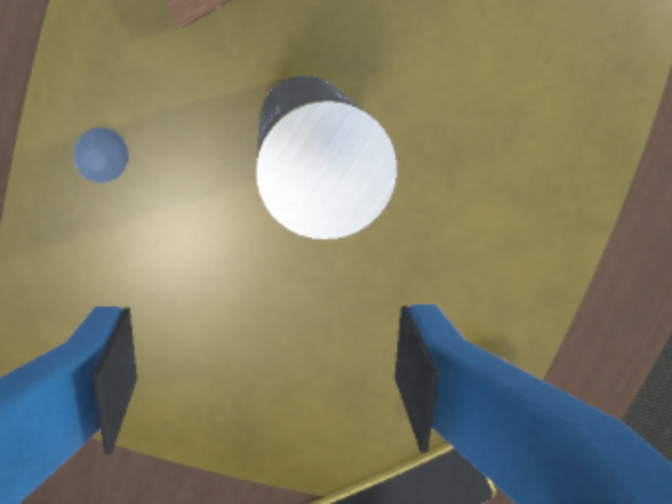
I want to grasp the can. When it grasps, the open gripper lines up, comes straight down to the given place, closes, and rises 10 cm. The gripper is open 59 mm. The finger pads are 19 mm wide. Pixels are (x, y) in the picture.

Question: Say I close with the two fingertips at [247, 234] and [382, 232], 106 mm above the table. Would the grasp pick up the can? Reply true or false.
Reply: false
